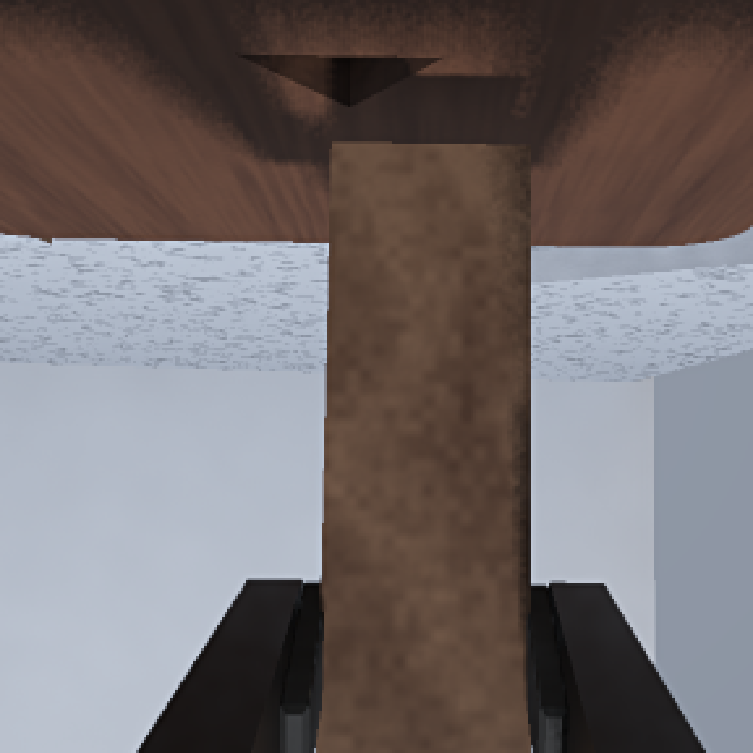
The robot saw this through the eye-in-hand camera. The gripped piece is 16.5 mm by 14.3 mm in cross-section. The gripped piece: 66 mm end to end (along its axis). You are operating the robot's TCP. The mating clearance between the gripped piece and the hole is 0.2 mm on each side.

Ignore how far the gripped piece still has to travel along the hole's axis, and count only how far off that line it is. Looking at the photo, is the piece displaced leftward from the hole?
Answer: No
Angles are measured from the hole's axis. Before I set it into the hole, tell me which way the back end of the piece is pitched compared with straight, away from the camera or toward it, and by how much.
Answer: Toward the camera by 2°
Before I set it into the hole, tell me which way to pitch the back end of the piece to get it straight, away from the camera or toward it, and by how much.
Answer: Away from the camera by 2°
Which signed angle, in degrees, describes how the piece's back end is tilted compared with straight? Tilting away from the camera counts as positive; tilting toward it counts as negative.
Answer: -2°
